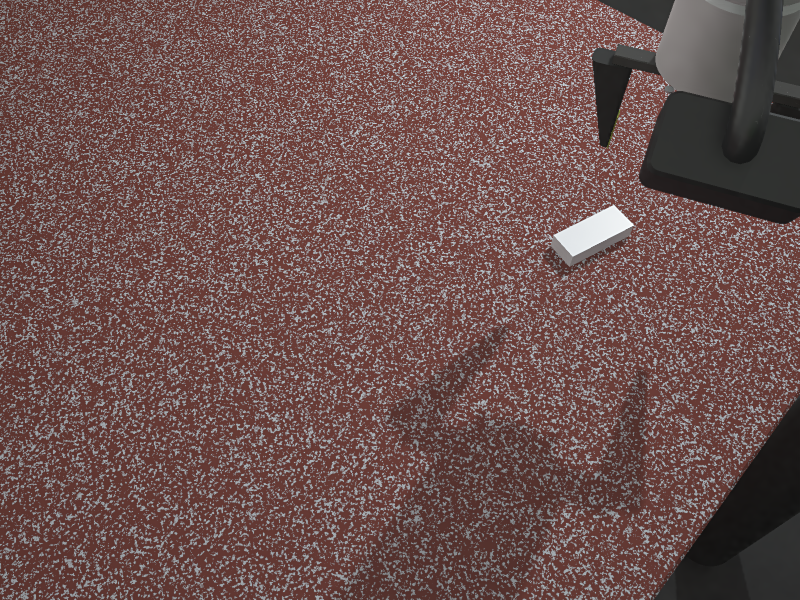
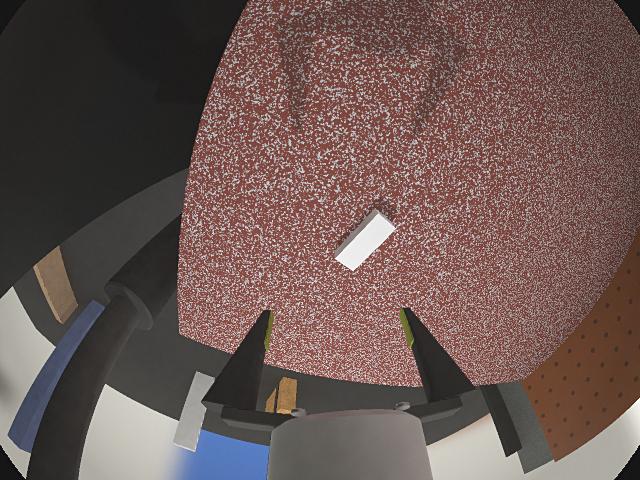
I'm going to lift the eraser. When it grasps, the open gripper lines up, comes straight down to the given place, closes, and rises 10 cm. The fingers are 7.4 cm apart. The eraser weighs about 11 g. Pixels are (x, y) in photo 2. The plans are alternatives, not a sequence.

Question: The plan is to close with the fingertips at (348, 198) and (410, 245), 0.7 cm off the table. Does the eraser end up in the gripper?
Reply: Yes

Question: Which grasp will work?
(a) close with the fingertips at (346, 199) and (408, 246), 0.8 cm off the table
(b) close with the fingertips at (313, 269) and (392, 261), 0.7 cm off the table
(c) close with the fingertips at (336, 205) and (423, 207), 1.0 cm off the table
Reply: (a)

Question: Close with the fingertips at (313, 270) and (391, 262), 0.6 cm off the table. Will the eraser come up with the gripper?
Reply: No

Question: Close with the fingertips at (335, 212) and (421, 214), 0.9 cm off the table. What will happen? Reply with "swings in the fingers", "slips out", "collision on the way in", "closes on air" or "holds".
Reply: slips out

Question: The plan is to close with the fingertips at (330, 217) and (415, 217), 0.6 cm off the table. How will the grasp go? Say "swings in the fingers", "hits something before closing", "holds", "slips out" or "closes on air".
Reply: slips out

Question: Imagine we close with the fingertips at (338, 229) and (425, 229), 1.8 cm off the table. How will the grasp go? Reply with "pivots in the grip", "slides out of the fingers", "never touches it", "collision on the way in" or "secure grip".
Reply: never touches it

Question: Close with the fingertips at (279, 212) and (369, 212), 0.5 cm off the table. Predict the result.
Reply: A finger hits the eraser on the way in.
